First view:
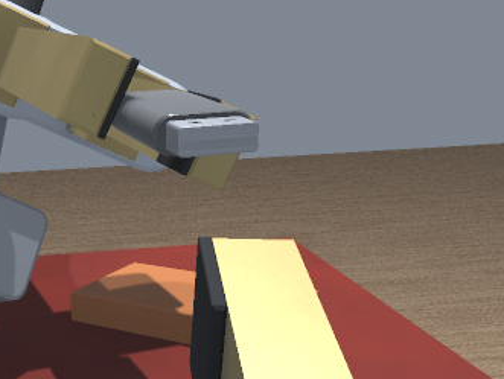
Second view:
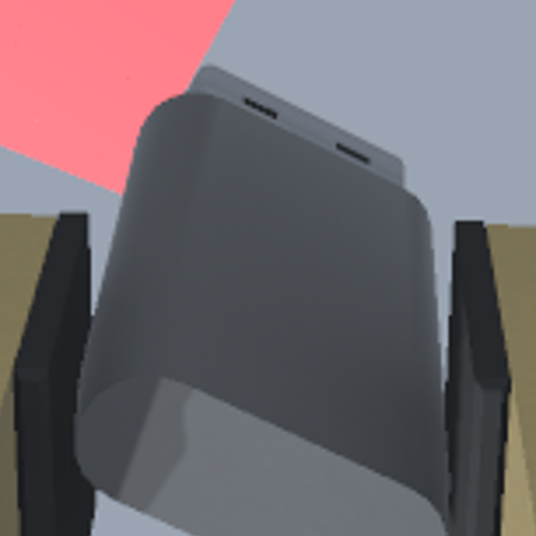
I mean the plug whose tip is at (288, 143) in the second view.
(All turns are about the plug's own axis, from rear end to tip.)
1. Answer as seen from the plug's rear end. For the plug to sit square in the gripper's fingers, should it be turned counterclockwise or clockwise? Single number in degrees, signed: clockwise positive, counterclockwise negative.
-27
